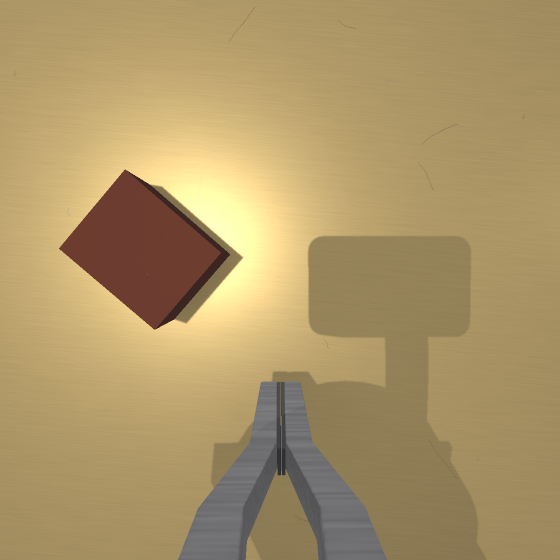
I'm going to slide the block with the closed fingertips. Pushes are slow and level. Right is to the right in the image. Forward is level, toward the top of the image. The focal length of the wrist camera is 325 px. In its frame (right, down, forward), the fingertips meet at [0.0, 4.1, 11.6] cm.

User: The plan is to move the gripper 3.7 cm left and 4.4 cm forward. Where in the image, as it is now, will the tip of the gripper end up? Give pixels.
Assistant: [173, 271]

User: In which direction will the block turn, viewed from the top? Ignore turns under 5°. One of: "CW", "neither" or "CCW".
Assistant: neither
